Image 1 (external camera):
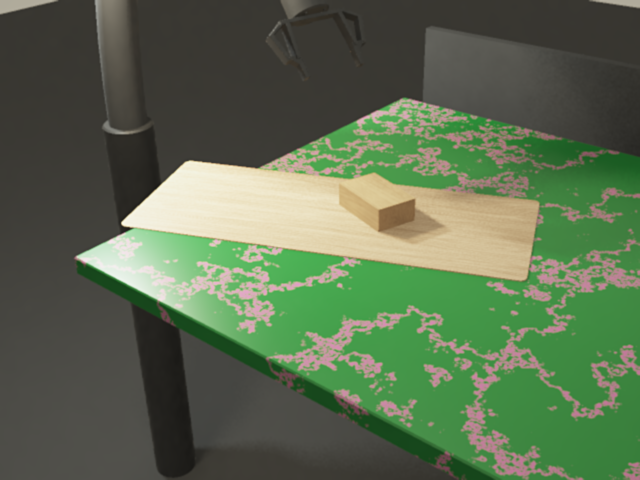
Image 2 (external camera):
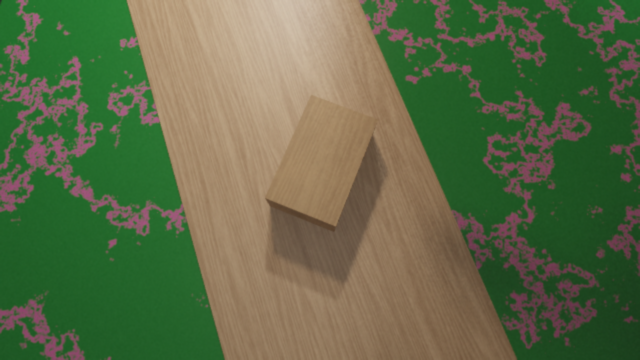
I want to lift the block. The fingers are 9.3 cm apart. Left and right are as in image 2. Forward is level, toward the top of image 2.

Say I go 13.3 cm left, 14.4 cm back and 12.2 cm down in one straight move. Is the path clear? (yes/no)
yes
